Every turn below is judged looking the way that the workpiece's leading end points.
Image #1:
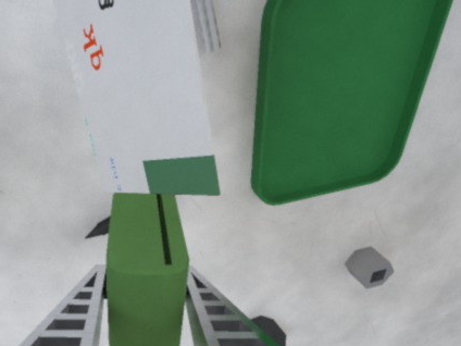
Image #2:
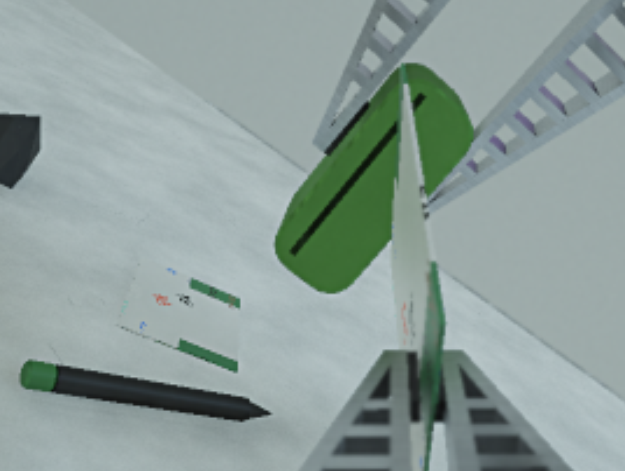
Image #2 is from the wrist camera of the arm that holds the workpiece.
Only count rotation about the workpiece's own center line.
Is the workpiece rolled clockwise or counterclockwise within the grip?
clockwise
